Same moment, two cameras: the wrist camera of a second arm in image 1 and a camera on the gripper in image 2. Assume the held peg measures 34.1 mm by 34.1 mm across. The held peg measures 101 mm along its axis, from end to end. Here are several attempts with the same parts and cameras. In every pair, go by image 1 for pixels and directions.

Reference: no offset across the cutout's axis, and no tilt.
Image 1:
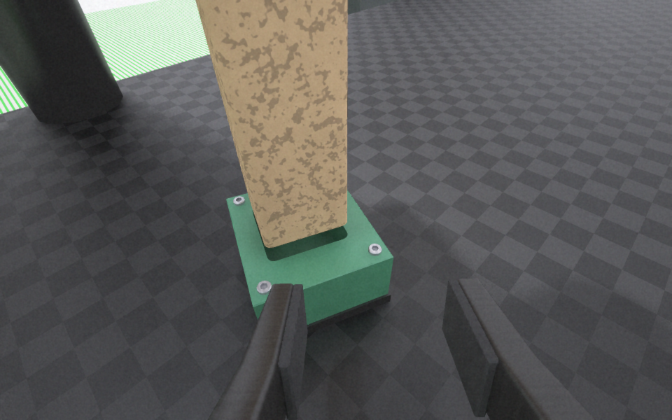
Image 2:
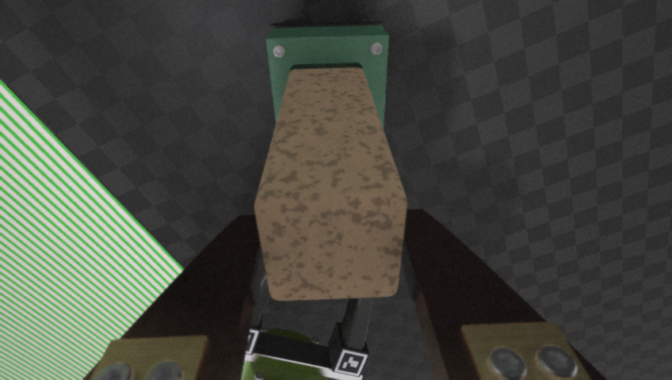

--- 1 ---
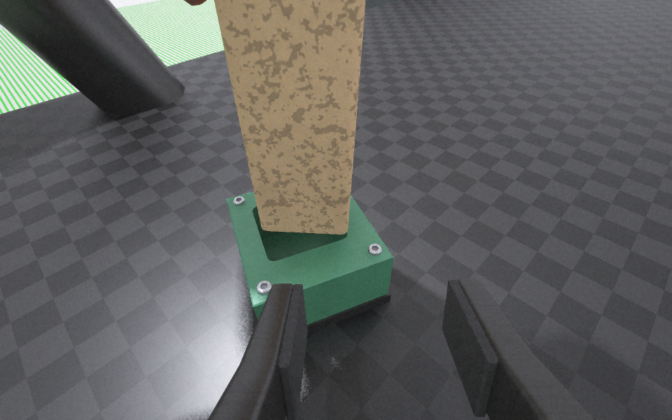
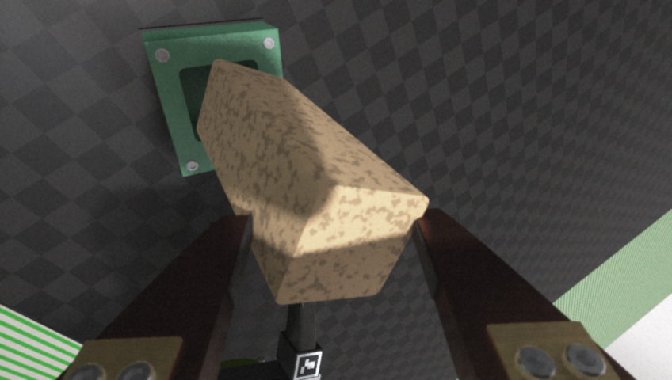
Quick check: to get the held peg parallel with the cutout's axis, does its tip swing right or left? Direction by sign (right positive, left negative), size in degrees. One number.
2

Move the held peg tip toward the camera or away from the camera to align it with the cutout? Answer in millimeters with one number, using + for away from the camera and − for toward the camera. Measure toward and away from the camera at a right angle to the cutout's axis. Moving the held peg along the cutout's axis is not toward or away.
-1.3
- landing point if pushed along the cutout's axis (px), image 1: [309, 218]

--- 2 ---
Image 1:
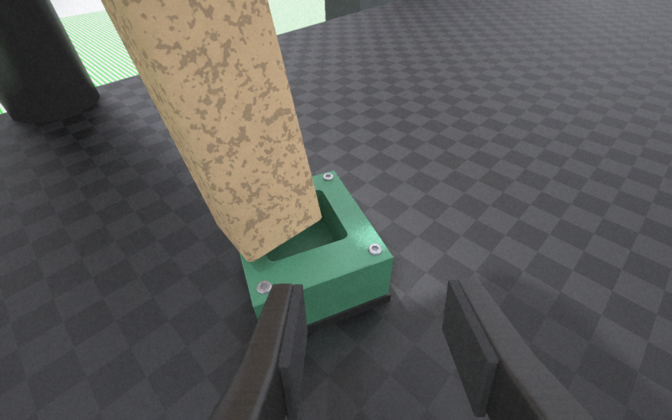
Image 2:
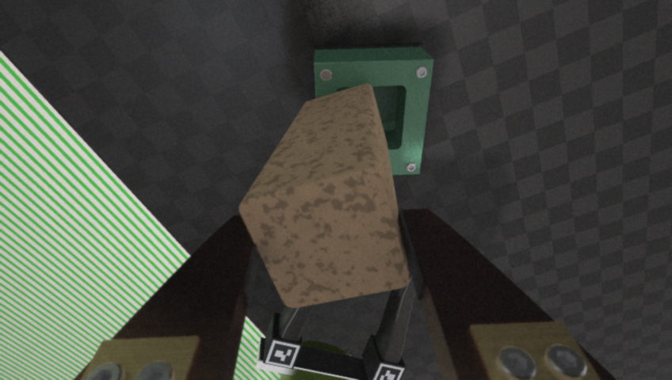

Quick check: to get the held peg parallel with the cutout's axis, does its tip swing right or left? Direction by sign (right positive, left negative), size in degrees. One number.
-7

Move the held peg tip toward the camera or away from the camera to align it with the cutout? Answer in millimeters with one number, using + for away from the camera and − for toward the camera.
2.0
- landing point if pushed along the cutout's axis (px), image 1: [270, 230]

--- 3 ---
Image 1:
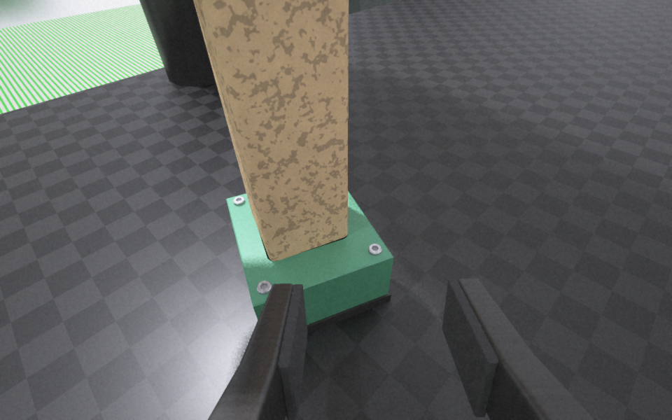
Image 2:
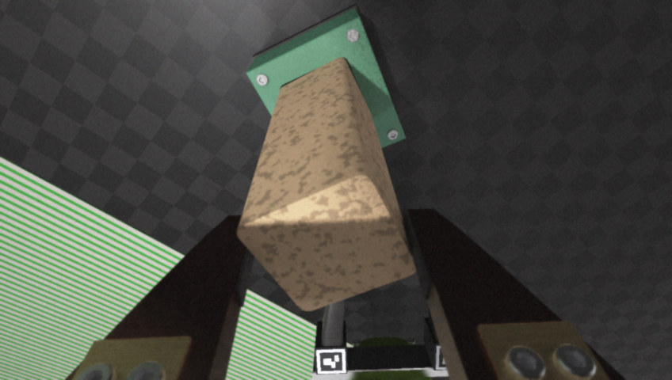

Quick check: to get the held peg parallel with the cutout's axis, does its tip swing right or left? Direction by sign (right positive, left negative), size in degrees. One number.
0

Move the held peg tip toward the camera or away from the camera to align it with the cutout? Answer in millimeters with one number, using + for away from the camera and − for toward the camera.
0.1
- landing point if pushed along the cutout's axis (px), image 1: [297, 221]
